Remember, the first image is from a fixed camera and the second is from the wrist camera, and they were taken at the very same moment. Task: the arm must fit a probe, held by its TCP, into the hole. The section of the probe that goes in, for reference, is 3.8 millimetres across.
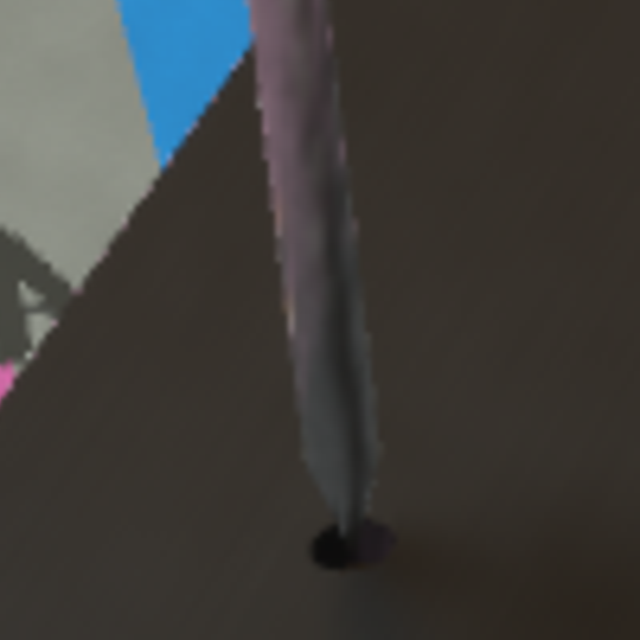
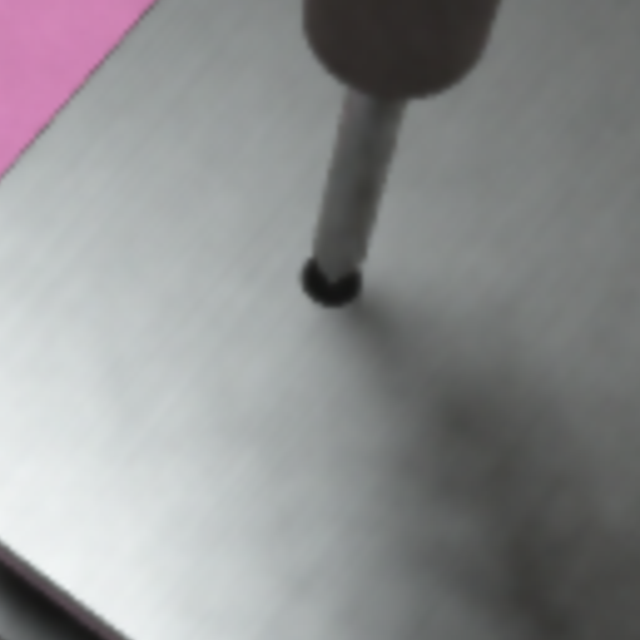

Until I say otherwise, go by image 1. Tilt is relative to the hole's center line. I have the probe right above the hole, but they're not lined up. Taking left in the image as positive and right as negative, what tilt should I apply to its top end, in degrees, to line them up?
2°
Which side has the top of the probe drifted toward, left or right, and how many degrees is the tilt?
Right, 2°
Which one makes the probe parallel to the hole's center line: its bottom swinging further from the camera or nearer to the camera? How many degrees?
0°
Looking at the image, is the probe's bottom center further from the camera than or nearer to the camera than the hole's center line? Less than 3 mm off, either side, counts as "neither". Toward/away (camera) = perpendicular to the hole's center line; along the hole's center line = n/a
neither
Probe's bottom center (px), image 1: (353, 544)
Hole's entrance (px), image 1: (352, 545)
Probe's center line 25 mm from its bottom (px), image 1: (304, 139)
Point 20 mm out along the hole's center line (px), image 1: (297, 229)
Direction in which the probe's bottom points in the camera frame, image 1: [-0.02, 0.83, 0.55]
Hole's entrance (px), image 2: (331, 279)
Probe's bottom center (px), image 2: (331, 280)
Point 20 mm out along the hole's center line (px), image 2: (347, 159)
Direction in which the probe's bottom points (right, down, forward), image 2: [0.00, 0.40, 0.92]
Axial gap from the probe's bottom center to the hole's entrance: 0 mm
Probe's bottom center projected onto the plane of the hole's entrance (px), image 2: (331, 281)
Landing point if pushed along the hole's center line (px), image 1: (353, 546)
